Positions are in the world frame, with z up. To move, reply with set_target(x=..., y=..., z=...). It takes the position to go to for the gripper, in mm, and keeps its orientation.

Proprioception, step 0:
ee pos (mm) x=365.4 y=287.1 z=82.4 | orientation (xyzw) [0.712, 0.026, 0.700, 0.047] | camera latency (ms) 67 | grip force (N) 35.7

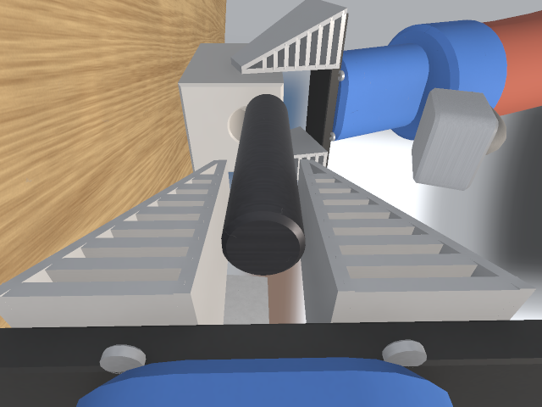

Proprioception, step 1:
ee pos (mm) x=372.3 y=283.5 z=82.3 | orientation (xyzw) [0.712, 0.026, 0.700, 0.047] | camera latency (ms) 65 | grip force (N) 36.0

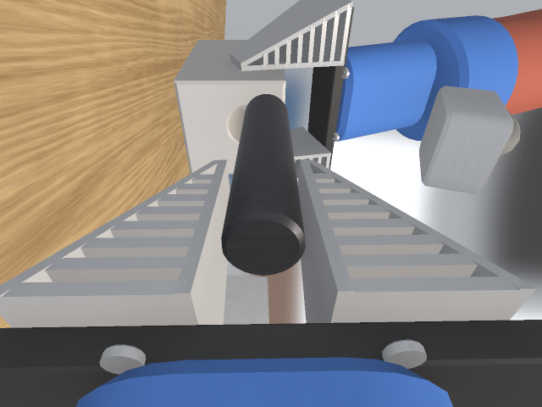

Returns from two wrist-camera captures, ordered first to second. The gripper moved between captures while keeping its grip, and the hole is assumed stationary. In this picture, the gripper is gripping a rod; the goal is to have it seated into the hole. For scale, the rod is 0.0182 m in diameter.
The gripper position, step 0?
x=365.4 y=287.1 z=82.4
